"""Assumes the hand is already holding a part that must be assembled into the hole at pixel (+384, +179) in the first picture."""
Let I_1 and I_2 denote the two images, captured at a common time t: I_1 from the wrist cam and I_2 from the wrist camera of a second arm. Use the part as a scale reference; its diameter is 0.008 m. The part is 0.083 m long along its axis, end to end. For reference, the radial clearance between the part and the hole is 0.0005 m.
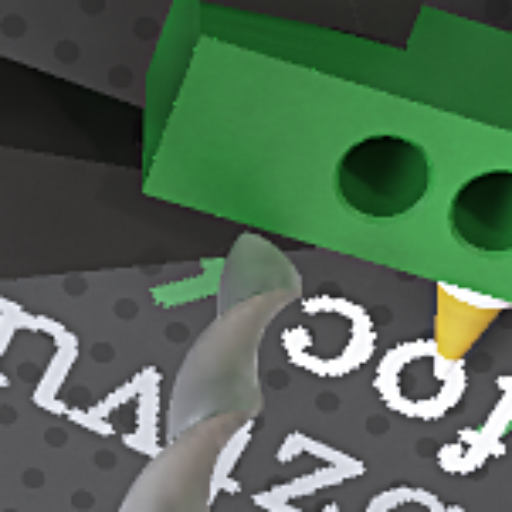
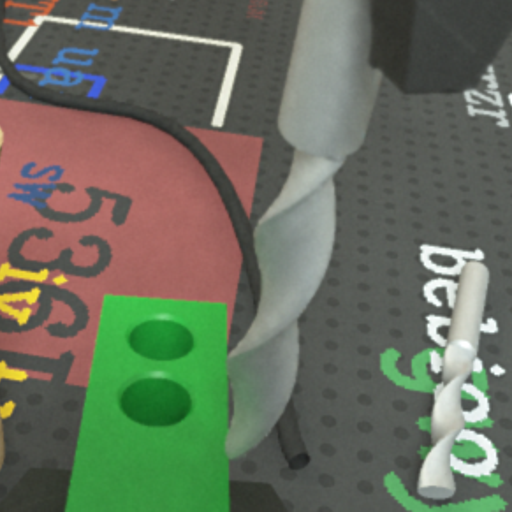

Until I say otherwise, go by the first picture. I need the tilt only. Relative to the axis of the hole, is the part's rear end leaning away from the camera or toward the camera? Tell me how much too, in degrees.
4 degrees toward
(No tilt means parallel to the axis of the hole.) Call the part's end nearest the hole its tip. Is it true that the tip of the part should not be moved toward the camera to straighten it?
No
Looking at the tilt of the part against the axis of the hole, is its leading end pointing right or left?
Right
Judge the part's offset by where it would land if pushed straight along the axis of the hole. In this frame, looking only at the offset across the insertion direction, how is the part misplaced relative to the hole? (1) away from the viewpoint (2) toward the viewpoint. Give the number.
1
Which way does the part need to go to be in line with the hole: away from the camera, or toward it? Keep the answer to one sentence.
It needs to go toward the camera.
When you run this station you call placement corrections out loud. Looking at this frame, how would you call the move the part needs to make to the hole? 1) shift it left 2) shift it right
2
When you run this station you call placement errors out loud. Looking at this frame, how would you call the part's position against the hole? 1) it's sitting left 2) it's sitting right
1
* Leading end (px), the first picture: [269, 262]
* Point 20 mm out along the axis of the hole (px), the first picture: [407, 287]
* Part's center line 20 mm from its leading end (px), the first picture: [227, 372]
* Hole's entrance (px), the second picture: [156, 397]
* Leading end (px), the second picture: [244, 432]
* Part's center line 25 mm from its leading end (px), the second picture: [281, 288]
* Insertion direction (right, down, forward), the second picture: [-0.09, 0.93, 0.35]
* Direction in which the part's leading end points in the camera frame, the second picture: [-0.14, 0.82, 0.55]
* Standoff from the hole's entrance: 3.2 mm
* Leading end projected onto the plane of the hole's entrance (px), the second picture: [242, 453]
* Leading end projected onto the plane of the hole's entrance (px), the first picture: [267, 246]
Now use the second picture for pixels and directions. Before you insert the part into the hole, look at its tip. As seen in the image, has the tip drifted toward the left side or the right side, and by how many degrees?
The left side, 4 degrees
